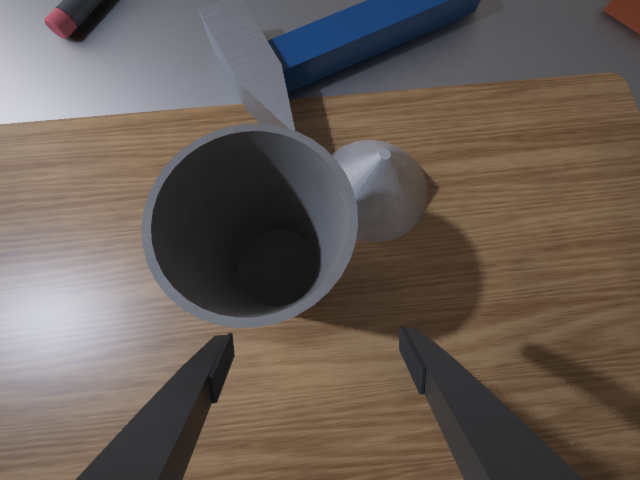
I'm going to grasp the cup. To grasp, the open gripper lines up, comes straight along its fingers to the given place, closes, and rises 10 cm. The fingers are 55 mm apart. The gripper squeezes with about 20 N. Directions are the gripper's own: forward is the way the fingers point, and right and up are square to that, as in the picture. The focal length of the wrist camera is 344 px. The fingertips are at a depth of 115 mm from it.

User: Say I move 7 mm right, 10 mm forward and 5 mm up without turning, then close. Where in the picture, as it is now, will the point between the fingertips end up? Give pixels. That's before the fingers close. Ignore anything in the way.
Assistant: (335, 313)

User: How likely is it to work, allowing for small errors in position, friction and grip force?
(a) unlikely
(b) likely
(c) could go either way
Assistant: a
